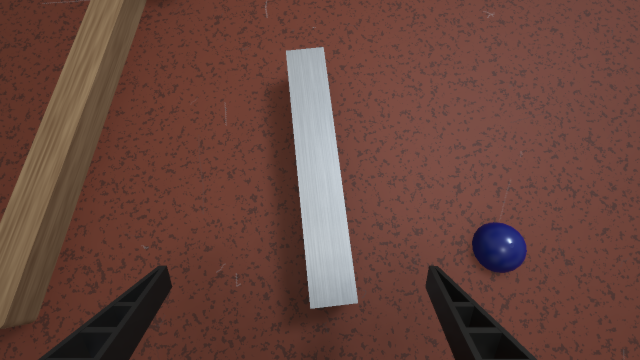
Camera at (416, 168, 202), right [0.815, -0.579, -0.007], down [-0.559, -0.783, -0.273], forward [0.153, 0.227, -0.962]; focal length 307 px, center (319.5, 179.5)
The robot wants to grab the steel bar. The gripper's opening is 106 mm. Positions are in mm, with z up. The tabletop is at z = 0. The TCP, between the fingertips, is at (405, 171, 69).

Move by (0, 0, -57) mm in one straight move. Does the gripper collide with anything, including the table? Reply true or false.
false

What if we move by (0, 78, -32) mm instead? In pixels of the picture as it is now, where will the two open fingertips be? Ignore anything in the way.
(132, 157) and (317, 157)
